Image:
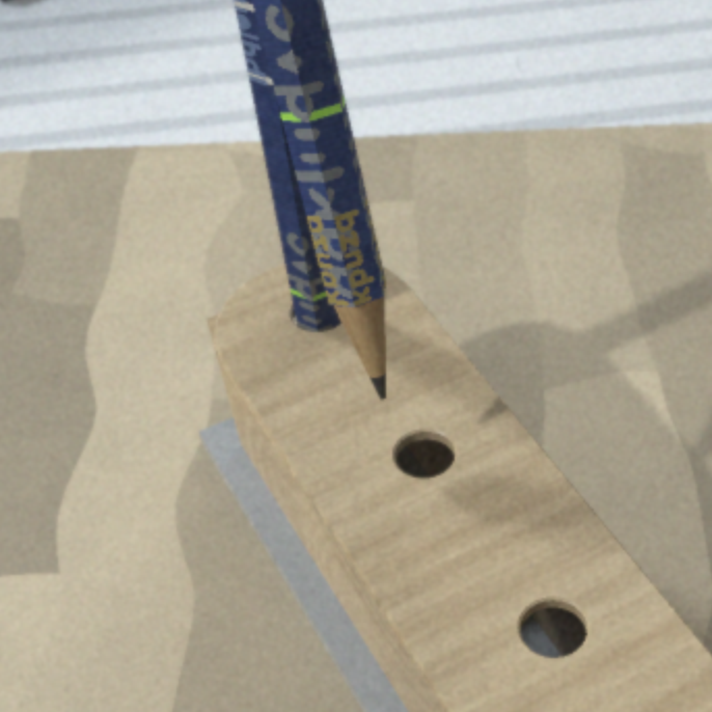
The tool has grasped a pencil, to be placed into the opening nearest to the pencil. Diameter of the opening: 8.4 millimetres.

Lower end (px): (382, 398)
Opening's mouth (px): (424, 453)
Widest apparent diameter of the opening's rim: 61 px
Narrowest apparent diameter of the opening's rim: 46 px
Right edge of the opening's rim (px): (455, 450)
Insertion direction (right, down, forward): [0.01, 0.60, 0.80]
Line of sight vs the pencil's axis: 63 degrees
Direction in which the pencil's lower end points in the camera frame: [0.15, 0.82, 0.56]
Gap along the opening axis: 12.9 mm
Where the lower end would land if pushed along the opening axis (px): (391, 462)
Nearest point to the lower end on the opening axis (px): (418, 388)
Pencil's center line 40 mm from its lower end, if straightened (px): (349, 132)

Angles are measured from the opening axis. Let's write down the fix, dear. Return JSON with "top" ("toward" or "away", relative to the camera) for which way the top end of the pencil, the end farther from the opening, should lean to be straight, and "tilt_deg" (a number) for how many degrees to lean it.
{"top": "toward", "tilt_deg": 20}

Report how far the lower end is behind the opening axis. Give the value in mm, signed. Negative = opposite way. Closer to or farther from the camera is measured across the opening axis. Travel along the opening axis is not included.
-1.0

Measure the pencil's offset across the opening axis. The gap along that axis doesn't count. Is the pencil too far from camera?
No

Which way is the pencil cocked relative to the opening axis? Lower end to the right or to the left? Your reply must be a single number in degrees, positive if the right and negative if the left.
6

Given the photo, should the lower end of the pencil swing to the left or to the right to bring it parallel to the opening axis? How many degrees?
Left, 6 degrees
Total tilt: 20 degrees
